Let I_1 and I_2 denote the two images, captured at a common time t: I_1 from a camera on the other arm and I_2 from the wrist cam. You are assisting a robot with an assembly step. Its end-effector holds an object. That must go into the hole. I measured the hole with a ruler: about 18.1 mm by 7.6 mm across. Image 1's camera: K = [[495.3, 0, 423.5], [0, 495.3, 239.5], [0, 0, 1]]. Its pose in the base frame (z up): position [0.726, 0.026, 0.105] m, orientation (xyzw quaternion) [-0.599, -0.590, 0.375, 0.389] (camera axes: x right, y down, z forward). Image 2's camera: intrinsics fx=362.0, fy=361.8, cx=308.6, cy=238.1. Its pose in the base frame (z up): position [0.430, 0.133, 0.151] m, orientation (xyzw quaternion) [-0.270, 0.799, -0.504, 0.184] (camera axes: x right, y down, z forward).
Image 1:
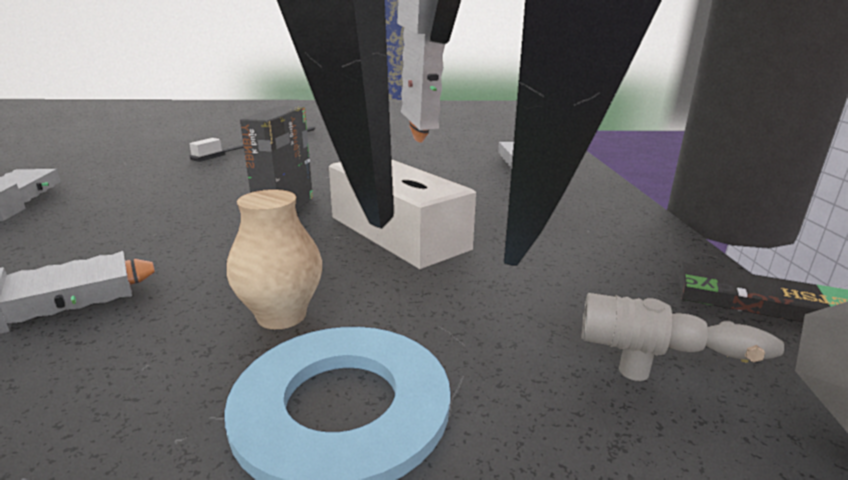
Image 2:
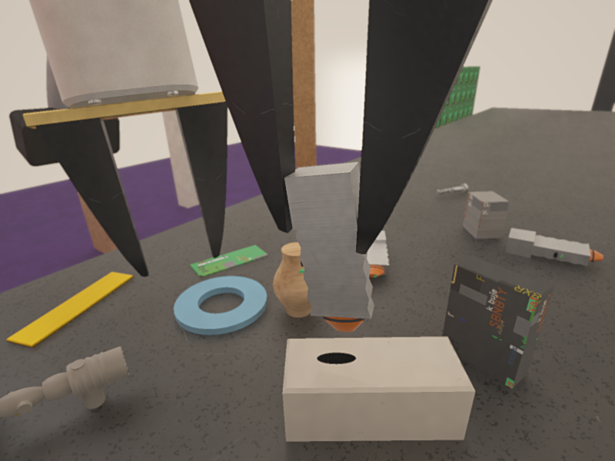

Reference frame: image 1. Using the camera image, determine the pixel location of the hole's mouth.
(414, 184)

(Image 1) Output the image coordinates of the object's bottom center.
(418, 139)

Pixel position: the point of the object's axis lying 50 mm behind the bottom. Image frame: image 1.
(424, 25)

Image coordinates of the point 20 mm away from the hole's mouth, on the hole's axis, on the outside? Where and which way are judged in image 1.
(414, 142)

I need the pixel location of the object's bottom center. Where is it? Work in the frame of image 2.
(345, 329)

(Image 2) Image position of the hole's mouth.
(336, 358)

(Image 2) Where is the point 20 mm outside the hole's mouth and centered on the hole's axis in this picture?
(336, 322)

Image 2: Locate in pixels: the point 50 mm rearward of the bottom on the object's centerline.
(329, 218)

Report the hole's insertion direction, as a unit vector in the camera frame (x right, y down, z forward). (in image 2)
[0.02, 0.91, 0.42]

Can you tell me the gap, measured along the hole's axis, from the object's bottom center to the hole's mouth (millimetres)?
20.2 mm

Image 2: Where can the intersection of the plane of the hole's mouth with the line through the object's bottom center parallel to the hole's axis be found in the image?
(344, 365)

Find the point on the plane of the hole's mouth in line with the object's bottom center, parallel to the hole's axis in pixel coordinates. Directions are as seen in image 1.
(418, 180)

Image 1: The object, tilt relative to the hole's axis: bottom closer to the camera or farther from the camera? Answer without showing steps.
Farther

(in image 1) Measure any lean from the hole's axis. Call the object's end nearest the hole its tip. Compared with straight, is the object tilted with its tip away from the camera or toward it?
It's tilted with its tip away from the camera.

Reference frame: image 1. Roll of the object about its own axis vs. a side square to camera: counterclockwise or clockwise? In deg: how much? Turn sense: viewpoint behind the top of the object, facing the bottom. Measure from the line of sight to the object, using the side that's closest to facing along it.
Counterclockwise, 22.3°

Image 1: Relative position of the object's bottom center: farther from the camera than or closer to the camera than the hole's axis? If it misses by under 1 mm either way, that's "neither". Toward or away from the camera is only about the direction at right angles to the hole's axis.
Farther

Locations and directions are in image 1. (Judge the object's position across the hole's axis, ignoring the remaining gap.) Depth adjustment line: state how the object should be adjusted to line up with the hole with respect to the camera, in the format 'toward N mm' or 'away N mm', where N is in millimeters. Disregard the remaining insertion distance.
toward 5.4 mm

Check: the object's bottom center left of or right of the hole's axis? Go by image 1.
Right

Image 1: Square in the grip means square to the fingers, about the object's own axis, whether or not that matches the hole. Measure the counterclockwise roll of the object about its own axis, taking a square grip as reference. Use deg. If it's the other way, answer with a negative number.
9.4

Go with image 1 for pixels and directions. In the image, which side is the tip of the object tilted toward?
Left

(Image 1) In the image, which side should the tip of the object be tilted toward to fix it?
Right

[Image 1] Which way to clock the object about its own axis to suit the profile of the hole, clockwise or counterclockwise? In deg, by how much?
Counterclockwise, 17.0°

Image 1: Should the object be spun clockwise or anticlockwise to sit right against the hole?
anticlockwise
